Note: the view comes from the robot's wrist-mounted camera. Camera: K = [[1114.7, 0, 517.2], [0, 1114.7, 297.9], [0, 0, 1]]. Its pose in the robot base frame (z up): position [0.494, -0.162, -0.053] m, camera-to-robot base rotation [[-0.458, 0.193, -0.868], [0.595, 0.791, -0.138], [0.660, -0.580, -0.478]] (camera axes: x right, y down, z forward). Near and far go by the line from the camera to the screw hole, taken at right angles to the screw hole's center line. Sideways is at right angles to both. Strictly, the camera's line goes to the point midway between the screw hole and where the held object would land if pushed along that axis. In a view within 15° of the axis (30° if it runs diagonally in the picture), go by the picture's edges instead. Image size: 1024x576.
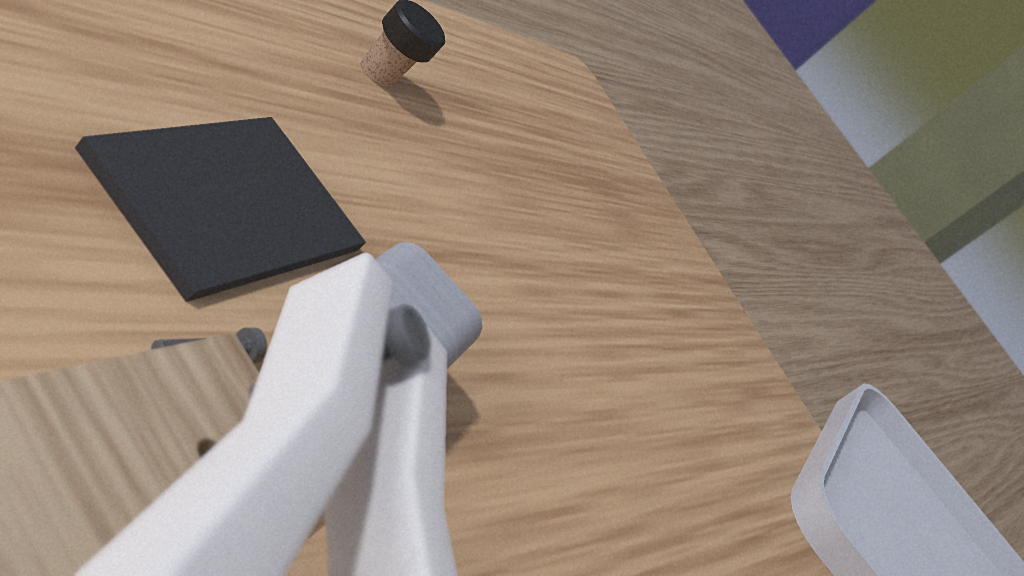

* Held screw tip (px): (257, 398)
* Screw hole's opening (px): (211, 452)
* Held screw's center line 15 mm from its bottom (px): (351, 358)
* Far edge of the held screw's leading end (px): (262, 392)
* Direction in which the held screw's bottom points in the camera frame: [-0.88, 0.37, 0.30]
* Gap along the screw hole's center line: 11 mm
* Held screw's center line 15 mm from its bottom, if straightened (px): (322, 335)
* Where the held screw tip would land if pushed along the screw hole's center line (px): (214, 441)
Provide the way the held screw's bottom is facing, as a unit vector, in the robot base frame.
[0.21, -0.27, -0.94]
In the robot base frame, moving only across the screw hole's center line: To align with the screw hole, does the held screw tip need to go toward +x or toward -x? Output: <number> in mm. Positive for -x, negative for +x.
-2
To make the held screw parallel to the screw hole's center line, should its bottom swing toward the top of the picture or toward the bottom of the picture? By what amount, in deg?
18.5 degrees down
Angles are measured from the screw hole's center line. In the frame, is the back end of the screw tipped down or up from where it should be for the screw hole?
down
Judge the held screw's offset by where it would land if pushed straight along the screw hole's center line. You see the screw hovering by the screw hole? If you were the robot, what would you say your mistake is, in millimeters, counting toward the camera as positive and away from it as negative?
-2 mm
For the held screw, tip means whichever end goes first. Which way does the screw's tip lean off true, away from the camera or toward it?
Toward
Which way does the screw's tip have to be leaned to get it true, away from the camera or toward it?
Away
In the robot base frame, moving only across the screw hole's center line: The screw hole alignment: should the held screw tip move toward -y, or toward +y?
+y
